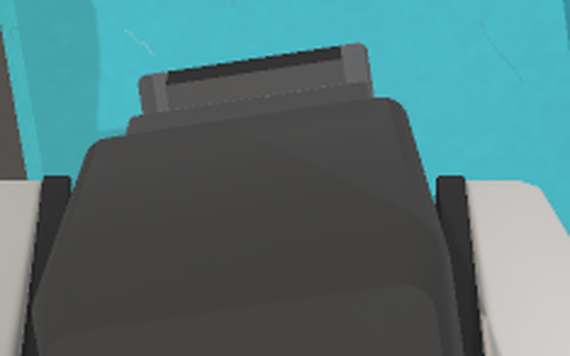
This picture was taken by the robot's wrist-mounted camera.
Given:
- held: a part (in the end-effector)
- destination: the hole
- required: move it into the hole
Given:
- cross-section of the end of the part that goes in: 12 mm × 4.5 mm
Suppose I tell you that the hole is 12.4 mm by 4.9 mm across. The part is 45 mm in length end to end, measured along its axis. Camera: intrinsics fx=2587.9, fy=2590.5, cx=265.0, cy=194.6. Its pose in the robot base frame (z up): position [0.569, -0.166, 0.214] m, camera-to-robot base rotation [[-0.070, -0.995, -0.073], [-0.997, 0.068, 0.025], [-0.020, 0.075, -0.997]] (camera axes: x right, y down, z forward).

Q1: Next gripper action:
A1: It's lined up and straight, so guide it straight in.

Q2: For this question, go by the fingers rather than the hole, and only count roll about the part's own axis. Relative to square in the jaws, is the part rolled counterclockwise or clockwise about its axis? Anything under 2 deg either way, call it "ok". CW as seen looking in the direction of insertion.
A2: counterclockwise

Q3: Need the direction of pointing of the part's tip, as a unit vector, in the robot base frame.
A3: [0.14, 0.01, -0.99]

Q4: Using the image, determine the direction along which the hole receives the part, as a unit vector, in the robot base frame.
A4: [0.14, 0.01, -0.99]

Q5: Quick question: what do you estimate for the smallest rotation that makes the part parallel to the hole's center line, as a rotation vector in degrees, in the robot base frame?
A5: [0, 0, 0]

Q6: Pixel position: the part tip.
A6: (255, 142)

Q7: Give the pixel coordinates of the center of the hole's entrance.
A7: (258, 103)

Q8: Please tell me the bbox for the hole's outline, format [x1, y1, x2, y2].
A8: [136, 41, 379, 164]

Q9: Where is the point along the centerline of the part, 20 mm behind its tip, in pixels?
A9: (253, 232)

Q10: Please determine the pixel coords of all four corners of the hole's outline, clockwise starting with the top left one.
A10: (136, 76), (366, 41), (379, 130), (150, 164)

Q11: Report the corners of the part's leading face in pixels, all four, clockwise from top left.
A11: (127, 115), (369, 79), (381, 168), (142, 204)

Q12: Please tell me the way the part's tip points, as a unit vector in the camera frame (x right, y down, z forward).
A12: [0.00, -0.21, 0.98]

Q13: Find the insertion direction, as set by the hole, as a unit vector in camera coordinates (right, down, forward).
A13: [0.00, -0.21, 0.98]

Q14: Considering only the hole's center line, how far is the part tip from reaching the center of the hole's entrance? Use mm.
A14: Hard to tell from nearly end-on: roughly 8 to 23 mm. A side view would help.

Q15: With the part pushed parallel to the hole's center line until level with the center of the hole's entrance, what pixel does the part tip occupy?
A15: (255, 105)

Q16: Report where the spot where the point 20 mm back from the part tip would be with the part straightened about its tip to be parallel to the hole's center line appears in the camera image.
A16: (253, 232)

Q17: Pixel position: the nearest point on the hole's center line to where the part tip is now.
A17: (257, 140)
